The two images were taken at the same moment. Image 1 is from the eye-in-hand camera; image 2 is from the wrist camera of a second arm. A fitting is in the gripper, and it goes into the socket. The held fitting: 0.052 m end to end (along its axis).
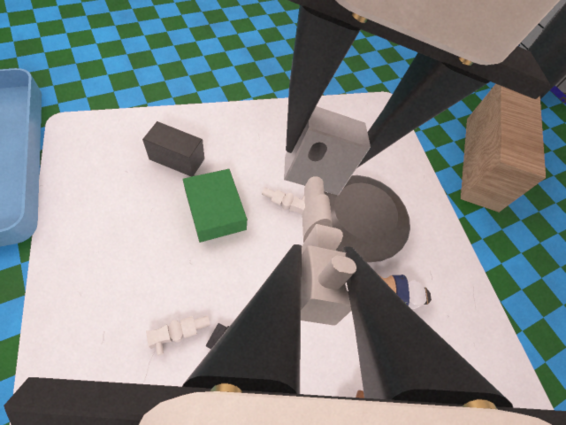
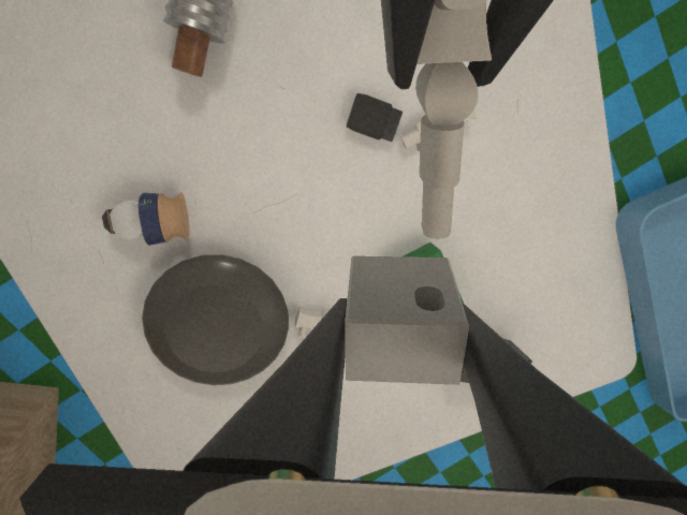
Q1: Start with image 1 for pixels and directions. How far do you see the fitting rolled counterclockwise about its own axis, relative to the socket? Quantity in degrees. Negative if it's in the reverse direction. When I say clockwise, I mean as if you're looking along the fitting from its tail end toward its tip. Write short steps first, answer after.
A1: Across its tip, its midline runs from (306, 183) to (320, 186)
Matched to the socket, that would run from (306, 183) to (320, 186)
So it's rolled about 0°
Final answer: 0
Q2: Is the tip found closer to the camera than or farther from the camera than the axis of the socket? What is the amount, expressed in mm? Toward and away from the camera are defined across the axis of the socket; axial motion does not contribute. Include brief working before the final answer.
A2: Image 1: tip at (313, 184), socket at (317, 152)
Image 2: tip at (435, 229), socket at (429, 298)
Let g be the gap along the axis, d the offset away from image 1's camera, and s the offset to the right in image 1
s ≈ -2.0 mm
In image 1 it looks 12.3 mm out along the axis: 0.62 g + 0.79 d + 0.01 s = 12.3
In image 2 it looks 15.2 mm out along the axis: 0.82 g + 0.47 d - 0.32 s = 15.2
Solving: g = 16.0 mm, d = 3.0 mm
Final answer: 3.0 mm farther
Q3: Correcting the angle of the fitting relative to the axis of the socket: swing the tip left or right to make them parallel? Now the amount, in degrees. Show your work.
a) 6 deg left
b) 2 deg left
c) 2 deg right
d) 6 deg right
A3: Tip at (313, 184)
50 mm back along its center line: (323, 306)
If it were straight, that would be at (317, 304)
The difference has a component of 6.2 px right
At about 3.49 px/mm, that's 6.2 / 3.49 = 1.8 mm
Its tail end leans asin(1.8 / 50) = 2° that way, so its tip points left
Final answer: c
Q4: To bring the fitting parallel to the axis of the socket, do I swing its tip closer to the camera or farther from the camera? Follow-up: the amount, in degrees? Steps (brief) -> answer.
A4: Tip at (313, 184)
50 mm back along its center line: (323, 306)
If it were straight, that would be at (317, 304)
The difference has a component of 1.5 px farther from the camera
At about 1.66 px/mm, that's 1.5 / 1.66 = 0.9 mm
Its tail end leans asin(0.9 / 50) = 1° that way, so its tip points closer to the camera
Final answer: 1 deg farther
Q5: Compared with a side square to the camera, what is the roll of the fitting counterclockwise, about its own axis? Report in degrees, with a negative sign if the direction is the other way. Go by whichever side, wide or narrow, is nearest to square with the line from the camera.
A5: -26
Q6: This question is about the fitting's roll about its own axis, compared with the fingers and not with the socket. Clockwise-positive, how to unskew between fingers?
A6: -19°
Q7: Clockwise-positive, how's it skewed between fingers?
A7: +19°
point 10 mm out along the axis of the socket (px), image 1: (318, 168)
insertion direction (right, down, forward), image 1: [0.04, -0.74, 0.67]
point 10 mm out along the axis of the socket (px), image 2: (433, 261)
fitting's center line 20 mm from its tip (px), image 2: (441, 139)
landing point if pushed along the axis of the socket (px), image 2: (429, 288)
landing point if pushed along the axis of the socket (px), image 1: (312, 158)
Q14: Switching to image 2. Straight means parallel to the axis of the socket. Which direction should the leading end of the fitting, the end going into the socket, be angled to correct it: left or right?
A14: left
